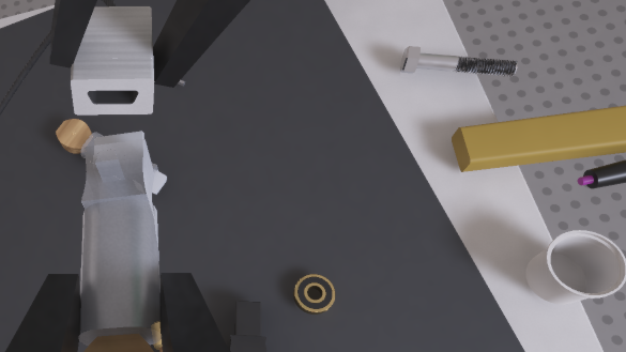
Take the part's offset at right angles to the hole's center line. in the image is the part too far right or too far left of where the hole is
too far right
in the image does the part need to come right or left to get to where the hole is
left
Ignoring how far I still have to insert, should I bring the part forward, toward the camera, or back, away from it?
I should bring it back.
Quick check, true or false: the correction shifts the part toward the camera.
False
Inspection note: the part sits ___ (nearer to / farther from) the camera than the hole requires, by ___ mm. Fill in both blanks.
Nearer to, 6.6 mm
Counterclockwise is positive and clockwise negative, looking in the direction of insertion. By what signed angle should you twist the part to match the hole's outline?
-11.0°
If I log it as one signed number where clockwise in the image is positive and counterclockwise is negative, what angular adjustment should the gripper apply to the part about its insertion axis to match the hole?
11.0°
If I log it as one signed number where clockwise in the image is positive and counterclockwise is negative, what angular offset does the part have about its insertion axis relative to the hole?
-11.0°
